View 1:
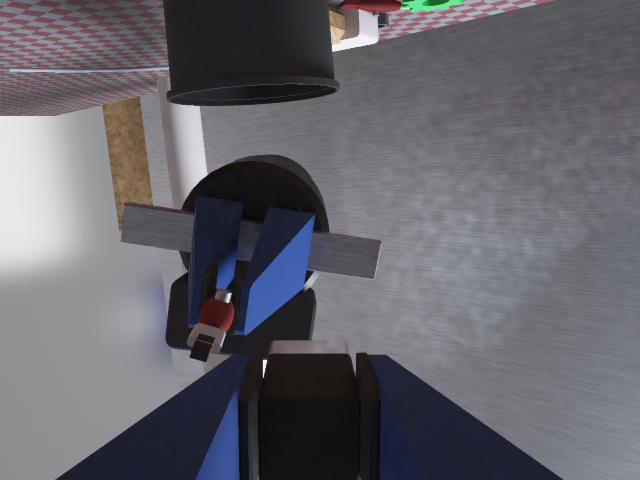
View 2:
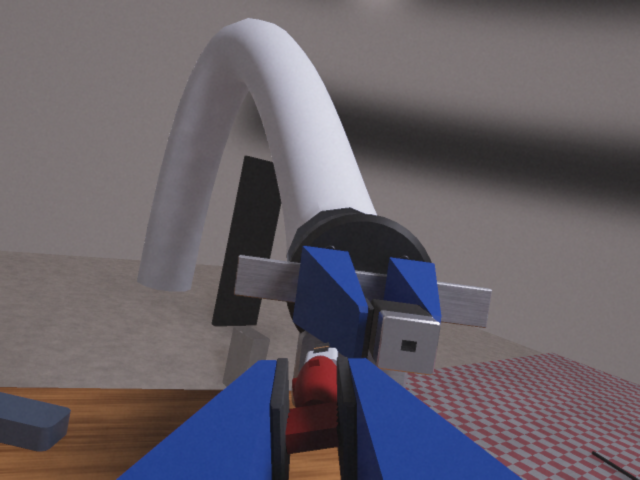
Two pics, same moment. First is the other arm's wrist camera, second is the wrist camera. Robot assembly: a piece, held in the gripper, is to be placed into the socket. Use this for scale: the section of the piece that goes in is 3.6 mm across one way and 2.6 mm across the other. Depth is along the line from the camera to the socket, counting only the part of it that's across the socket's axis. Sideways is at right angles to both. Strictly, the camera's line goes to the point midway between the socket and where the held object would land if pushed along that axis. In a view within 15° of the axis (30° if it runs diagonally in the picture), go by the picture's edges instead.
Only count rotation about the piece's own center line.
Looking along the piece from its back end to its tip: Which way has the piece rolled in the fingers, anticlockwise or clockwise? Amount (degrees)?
8° anticlockwise
